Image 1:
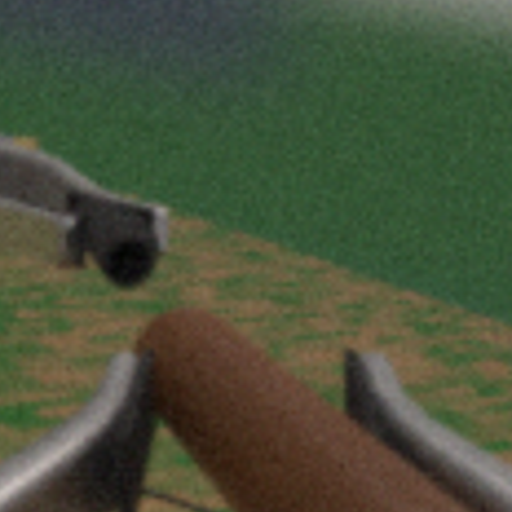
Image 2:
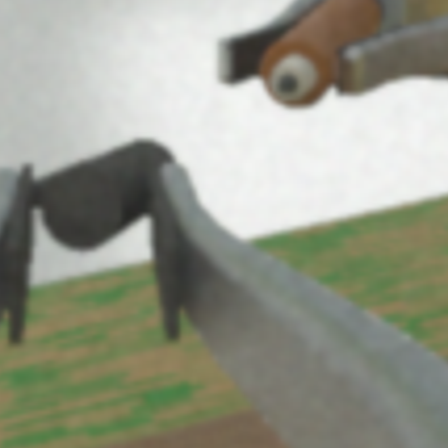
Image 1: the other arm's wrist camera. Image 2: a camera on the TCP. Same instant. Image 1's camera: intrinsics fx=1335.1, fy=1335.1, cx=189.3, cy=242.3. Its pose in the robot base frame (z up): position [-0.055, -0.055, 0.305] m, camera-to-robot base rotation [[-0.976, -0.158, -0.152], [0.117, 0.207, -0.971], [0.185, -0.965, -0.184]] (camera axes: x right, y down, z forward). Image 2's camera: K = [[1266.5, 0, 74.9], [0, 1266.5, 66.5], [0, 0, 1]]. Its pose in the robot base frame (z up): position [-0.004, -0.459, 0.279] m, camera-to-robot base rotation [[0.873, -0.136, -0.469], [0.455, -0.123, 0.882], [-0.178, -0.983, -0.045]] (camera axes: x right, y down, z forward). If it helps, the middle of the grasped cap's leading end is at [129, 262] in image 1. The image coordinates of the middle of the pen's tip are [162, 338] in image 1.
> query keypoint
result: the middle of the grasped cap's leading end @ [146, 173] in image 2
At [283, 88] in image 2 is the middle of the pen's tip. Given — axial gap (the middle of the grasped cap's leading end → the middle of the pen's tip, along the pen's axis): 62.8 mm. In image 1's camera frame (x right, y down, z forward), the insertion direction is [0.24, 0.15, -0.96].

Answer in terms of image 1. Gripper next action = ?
Tilt the grasped cap's tail end 7° toward the bottom of the picture, pivoting on its leading end. Shift the grasped cap 7.8 mm to the left. Then guide it straight on.

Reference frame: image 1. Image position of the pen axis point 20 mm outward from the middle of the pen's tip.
[134, 309]

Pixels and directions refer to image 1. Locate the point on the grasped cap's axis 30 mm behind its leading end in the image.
[96, 221]

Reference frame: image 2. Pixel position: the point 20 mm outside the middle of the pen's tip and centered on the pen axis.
[261, 111]

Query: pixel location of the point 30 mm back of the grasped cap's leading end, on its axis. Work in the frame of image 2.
[80, 208]

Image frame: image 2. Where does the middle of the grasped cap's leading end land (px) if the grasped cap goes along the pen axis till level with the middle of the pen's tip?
[242, 87]

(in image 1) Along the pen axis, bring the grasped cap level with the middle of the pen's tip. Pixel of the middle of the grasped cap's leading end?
[216, 335]
